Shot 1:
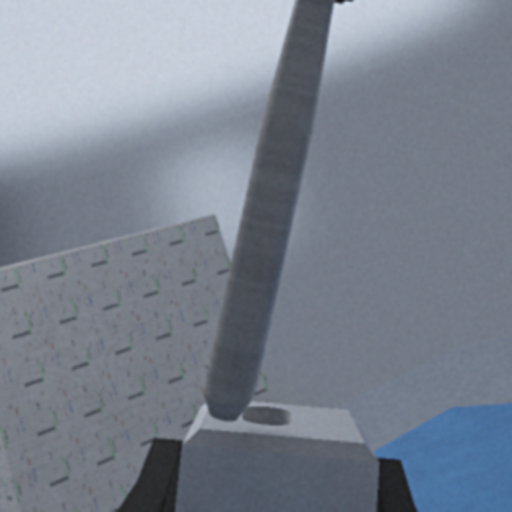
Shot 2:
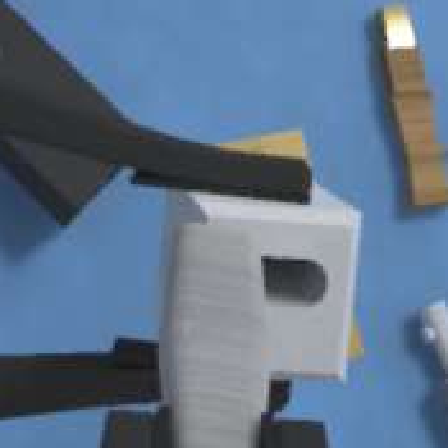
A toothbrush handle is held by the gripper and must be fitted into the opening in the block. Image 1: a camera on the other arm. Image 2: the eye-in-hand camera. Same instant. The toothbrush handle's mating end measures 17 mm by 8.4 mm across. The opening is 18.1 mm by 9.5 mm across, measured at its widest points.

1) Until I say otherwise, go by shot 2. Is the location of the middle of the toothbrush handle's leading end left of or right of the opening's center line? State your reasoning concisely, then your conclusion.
Leading end at [215, 241], opening at [283, 282]
Gap along the axis ≈ 3.1 mm
Pushed straight in, it lands at [212, 238]
Its miss has a component of 70.7 px left
Scale that way ≈ 5.05 px/mm
Offset = 70.7 / 5.05 = 14.0 mm
=> Left
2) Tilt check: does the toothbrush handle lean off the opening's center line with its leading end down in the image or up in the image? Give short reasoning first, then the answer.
Leading end at [215, 241]
50 mm back along its center line: [214, 352]
If it were straight, that would be at [278, 315]
The difference has a component of 35.2 px down in the image
At about 6.86 px/mm, that's 35.2 / 6.86 = 5.1 mm
Its rear end leans asin(5.1 / 50) = 6° that way, so its leading end points up in the image
=> Up
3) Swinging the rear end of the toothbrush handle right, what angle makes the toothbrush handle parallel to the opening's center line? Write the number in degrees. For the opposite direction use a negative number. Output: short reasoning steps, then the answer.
Leading end at [215, 241]
50 mm back along its center line: [214, 352]
If it were straight, that would be at [278, 315]
The difference has a component of 61.8 px left
At about 6.6 px/mm, that's 61.8 / 6.6 = 9.4 mm
Its rear end leans asin(9.4 / 50) = 11° that way, so its leading end points right
=> 11
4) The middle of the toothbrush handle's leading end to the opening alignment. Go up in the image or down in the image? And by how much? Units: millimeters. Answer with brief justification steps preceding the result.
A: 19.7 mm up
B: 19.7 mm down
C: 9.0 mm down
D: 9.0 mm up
Leading end at [215, 241], opening at [283, 282]
Gap along the axis ≈ 3.1 mm
Pushed straight in, it lands at [212, 238]
Its miss has a component of 47.4 px up in the image
Scale that way ≈ 5.24 px/mm
Offset = 47.4 / 5.24 = 9.0 mm
=> C
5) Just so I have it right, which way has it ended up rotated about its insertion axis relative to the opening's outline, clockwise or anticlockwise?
Clockwise
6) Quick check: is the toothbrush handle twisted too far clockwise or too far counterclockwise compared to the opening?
clockwise
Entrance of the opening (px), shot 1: [267, 415]
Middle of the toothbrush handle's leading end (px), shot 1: [225, 410]
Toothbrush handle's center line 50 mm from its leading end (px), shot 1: [287, 129]
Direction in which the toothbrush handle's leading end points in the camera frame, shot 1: [-0.21, 0.98, 0.00]
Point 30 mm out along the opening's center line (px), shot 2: [325, 326]
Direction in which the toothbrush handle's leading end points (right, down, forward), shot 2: [-0.01, -0.05, 1.00]
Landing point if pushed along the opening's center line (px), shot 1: [224, 428]
